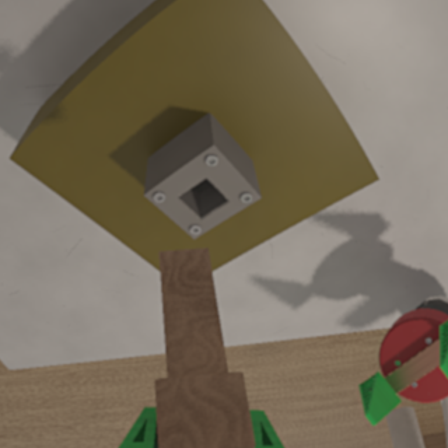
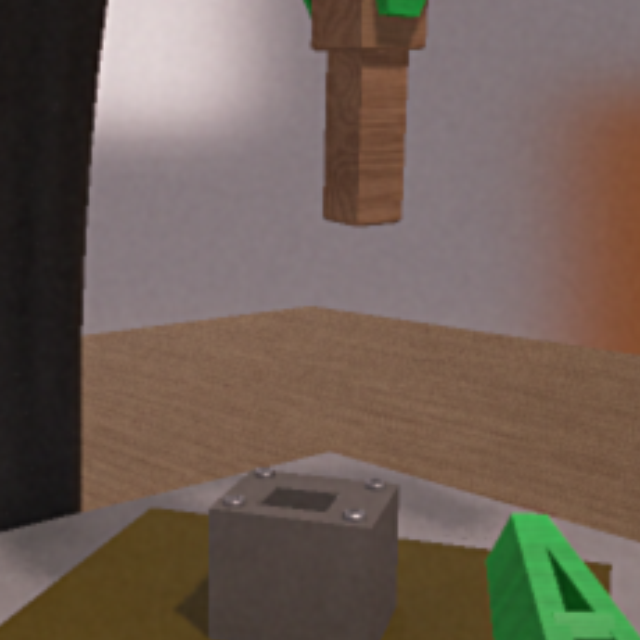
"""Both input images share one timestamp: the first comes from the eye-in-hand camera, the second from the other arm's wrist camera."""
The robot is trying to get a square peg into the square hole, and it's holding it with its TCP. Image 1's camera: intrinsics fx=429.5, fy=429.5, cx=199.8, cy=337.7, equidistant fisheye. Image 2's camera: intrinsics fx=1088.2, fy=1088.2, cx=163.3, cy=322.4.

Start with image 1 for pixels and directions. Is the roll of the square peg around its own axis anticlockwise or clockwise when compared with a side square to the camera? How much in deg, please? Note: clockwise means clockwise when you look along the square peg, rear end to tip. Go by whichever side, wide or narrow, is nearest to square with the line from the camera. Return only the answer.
3° clockwise
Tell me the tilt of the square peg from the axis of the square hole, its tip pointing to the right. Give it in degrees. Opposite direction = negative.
-4
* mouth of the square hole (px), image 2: (299, 497)
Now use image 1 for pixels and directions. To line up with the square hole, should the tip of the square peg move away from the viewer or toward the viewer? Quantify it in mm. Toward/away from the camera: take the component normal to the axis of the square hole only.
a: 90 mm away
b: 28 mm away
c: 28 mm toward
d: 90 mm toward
b
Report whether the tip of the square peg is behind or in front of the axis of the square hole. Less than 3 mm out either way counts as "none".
in front
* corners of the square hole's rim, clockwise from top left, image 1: (178, 198), (206, 178), (228, 201), (200, 219)
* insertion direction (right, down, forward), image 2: [0.01, 0.99, 0.16]
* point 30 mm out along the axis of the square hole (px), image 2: (301, 390)
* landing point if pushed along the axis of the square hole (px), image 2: (356, 473)
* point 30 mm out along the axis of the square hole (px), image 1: (206, 238)
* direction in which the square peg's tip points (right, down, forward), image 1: [-0.10, -0.83, 0.54]
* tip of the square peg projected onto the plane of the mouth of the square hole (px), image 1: (182, 152)
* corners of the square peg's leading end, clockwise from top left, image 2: (327, 221), (365, 217), (396, 223), (357, 227)
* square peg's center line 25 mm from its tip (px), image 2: (364, 132)
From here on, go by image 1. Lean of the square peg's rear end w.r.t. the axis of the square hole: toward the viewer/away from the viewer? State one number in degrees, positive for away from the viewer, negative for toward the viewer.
2
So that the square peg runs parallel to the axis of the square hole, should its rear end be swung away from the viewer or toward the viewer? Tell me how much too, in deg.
2° toward
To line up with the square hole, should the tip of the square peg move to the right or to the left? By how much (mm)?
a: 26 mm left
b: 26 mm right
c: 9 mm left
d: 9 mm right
d
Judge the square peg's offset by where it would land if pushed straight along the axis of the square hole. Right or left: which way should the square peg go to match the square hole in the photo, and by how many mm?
Right, 9 mm
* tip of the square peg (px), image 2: (361, 222)
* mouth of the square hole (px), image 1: (203, 199)
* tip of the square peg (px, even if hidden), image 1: (183, 264)
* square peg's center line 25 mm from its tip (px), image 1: (190, 325)
